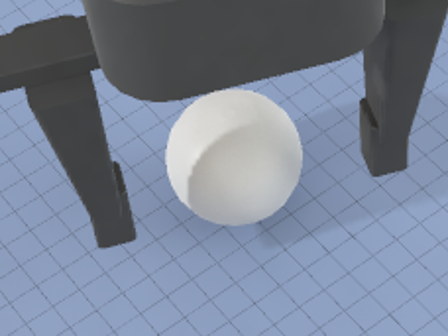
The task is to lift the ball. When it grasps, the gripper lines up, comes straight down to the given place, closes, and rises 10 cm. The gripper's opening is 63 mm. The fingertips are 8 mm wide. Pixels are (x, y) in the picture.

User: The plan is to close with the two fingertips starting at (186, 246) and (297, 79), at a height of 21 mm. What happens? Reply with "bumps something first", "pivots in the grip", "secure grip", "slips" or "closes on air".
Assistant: secure grip
